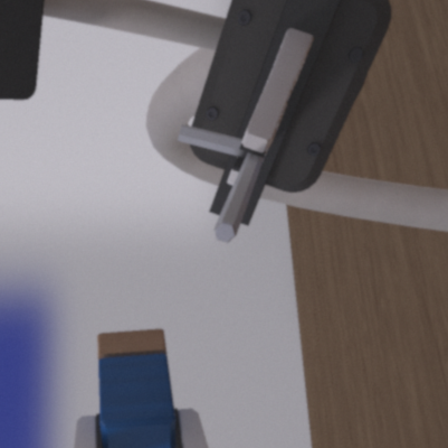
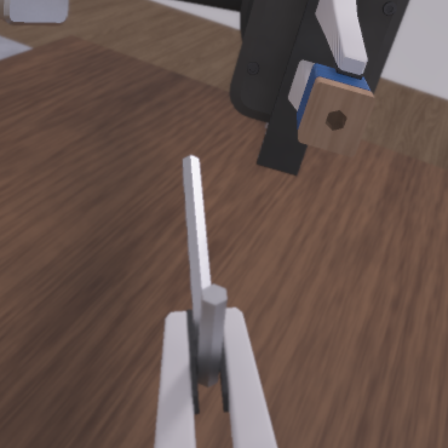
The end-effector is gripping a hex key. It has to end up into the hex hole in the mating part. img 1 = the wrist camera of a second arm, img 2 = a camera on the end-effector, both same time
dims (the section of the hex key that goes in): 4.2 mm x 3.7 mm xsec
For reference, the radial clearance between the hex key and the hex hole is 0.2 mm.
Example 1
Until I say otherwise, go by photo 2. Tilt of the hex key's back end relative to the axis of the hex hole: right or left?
Right
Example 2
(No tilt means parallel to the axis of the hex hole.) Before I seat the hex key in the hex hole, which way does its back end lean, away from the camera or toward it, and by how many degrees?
Away from the camera, by 20 degrees.
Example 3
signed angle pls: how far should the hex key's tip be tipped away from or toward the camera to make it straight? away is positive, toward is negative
+20°
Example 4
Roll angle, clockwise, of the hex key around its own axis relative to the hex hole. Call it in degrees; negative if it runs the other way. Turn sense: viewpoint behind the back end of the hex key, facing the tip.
-12
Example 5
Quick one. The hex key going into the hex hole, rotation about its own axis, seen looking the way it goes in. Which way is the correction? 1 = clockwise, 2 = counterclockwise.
1
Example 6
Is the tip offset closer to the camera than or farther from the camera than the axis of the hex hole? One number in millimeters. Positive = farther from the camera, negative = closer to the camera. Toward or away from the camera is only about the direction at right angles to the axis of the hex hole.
+12.4
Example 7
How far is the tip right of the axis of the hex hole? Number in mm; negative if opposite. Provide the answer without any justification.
-31.3
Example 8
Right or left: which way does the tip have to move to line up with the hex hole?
Right
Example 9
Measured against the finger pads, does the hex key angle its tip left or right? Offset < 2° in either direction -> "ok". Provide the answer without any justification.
ok
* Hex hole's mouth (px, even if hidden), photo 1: (131, 353)
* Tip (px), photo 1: (224, 232)
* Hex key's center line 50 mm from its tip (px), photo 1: (254, 159)
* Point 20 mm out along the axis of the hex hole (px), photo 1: (126, 292)
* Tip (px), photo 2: (190, 161)
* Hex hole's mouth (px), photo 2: (336, 120)
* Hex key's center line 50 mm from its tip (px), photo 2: (204, 335)
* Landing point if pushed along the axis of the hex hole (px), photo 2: (190, 160)
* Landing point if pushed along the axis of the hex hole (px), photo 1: (225, 235)
